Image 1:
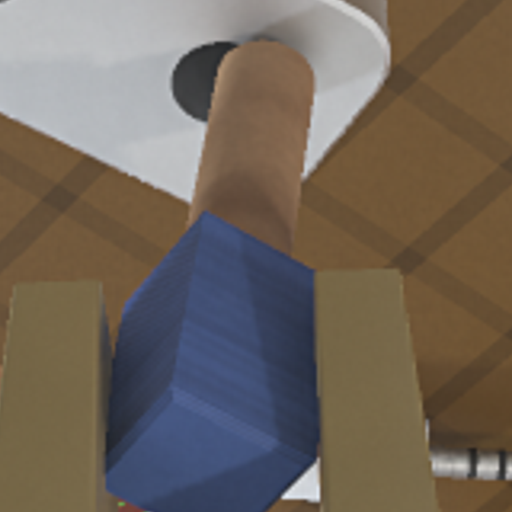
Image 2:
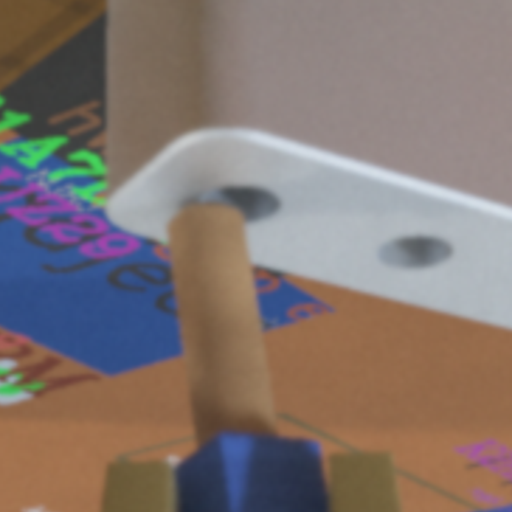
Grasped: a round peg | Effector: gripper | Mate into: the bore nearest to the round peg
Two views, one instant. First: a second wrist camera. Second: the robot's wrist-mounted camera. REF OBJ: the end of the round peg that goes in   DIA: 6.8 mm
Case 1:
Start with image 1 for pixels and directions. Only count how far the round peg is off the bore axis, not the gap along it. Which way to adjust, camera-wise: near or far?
Far.

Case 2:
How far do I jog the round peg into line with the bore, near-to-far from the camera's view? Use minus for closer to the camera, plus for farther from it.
+1.1 mm

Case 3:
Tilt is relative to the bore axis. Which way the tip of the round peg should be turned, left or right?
It should be turned to the left.

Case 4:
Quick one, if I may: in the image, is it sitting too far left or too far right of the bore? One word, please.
right

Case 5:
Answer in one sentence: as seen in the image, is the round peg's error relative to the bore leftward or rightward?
Its error is rightward.
